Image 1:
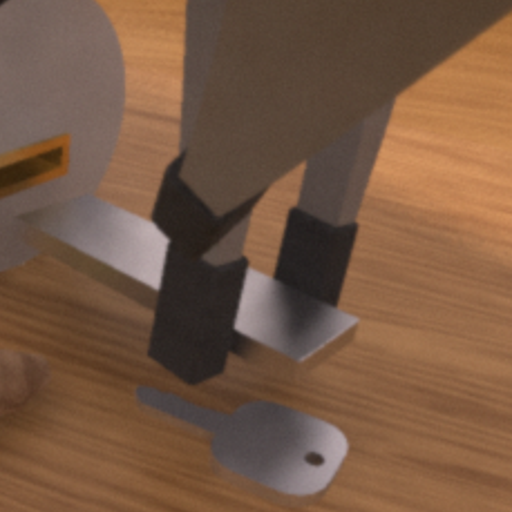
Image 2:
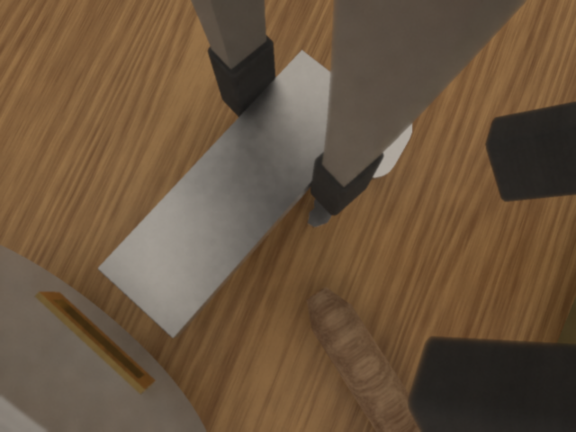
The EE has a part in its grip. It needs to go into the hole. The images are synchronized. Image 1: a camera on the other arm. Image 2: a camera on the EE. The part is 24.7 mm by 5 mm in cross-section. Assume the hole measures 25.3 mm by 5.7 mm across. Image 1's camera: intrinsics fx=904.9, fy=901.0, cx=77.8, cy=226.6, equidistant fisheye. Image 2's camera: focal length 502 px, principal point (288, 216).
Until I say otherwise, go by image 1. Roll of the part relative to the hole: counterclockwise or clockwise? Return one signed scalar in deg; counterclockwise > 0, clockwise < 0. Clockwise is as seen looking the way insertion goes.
-5
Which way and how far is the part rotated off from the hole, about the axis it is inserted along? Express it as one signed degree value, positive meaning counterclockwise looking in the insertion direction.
-5°
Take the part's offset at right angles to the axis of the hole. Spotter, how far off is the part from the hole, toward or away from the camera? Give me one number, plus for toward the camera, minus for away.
-5 mm
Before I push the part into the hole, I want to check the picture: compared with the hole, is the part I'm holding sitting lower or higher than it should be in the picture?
lower
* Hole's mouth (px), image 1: (24, 169)
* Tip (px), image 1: (51, 214)
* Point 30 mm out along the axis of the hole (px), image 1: (118, 213)
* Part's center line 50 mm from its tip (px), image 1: (224, 299)
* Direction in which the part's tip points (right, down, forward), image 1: [-0.72, -0.36, 0.59]
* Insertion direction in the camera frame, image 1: [-0.72, -0.36, 0.60]
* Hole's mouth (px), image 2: (99, 337)
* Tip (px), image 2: (137, 303)
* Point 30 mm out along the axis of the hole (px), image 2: (193, 236)
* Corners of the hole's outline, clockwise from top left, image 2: (52, 299), (63, 299), (144, 374), (138, 378)
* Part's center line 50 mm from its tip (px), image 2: (275, 152)
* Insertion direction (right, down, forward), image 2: [-0.66, 0.74, -0.15]
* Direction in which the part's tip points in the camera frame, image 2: [-0.65, 0.74, -0.15]
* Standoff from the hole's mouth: 9 mm
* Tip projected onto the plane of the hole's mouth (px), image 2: (109, 333)
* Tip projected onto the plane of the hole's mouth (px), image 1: (24, 200)
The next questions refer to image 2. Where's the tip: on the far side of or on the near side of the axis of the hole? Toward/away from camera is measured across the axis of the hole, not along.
Far side
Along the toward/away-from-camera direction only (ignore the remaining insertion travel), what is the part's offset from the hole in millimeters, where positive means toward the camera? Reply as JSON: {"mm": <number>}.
{"mm": -8}
